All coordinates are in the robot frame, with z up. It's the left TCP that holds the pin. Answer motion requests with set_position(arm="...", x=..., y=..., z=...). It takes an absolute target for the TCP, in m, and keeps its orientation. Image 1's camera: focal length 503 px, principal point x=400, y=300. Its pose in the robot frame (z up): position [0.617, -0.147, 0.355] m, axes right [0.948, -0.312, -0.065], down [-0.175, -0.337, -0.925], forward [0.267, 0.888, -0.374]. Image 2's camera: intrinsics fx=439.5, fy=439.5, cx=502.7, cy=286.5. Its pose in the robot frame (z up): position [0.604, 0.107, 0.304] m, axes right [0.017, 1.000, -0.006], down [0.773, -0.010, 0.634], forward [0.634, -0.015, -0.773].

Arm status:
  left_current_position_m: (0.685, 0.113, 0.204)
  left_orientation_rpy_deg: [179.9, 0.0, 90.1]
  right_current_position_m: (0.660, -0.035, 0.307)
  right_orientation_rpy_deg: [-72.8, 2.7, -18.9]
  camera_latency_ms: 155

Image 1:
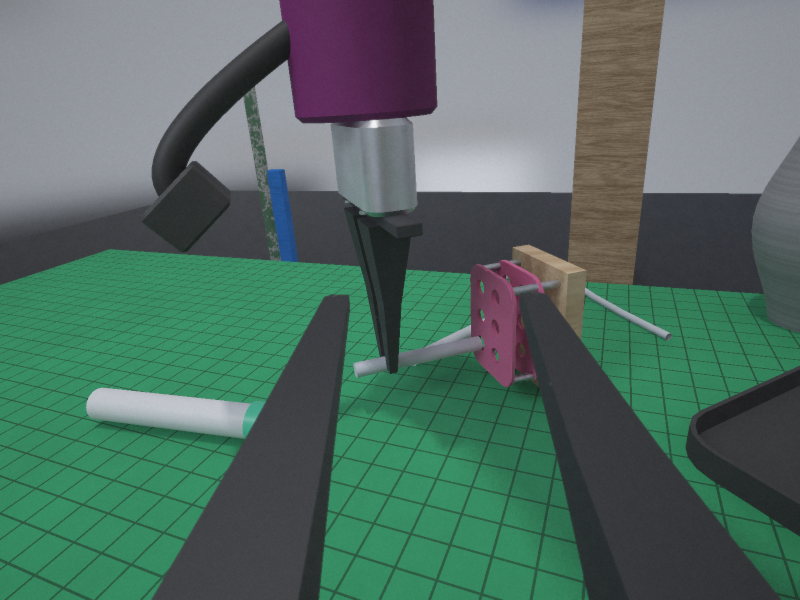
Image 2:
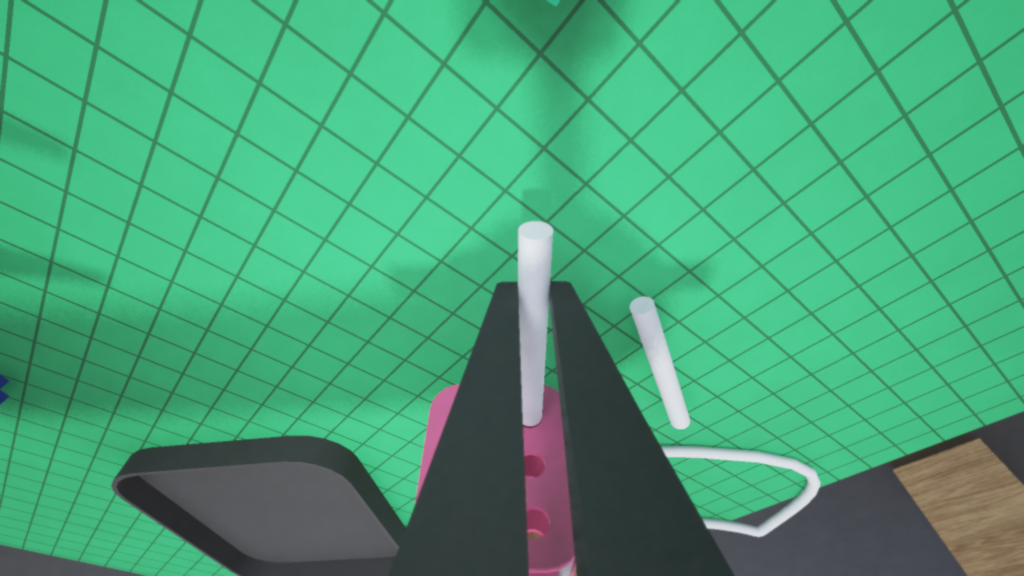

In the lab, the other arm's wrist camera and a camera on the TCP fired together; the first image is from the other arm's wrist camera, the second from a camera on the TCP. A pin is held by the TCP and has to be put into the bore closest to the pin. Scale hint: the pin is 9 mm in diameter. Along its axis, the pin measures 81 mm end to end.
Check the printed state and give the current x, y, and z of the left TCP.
(0.685, 0.113, 0.204)
